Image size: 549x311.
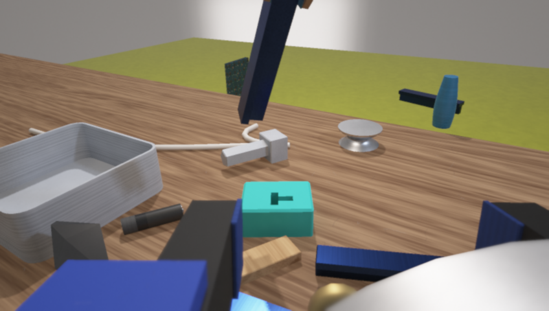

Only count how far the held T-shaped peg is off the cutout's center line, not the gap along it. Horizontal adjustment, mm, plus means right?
23 mm
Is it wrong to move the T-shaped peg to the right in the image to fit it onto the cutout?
No
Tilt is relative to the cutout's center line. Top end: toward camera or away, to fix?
away
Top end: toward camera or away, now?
toward
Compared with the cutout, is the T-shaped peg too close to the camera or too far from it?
Too far
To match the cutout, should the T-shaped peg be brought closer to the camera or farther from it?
Closer
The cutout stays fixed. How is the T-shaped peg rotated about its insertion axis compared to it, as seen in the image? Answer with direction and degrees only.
counterclockwise 15 degrees
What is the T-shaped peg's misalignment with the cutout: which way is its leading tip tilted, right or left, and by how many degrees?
Left, 16 degrees
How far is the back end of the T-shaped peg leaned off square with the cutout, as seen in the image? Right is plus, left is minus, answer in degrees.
16°
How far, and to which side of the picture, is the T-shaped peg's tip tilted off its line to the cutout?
16° to the left
